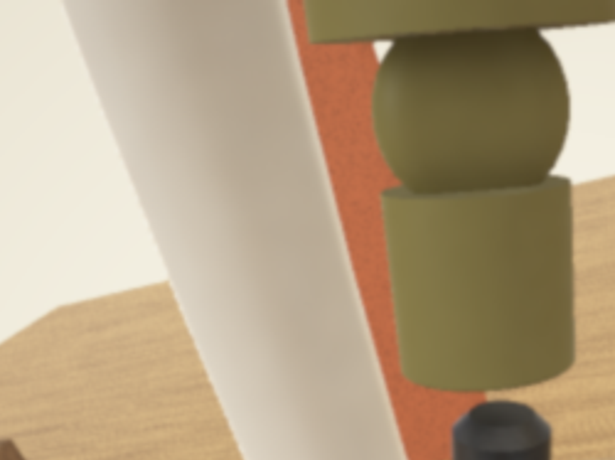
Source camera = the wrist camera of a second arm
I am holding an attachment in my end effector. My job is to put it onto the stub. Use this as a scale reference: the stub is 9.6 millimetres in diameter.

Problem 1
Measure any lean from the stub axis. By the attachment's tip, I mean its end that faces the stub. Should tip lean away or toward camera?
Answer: away
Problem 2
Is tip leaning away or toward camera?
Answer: toward
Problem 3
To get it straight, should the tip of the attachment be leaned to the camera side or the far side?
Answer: Lean it 4° to the far side.
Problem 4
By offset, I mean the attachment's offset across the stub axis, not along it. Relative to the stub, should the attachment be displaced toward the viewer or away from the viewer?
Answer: Toward the viewer
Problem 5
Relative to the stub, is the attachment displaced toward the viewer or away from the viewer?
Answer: Away from the viewer
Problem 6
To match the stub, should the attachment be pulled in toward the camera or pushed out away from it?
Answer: Pulled in
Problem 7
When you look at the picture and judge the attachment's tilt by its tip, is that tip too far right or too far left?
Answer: The tip is too far right.
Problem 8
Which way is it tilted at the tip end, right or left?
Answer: right
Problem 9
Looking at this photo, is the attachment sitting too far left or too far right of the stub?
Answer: It's sitting too far left.
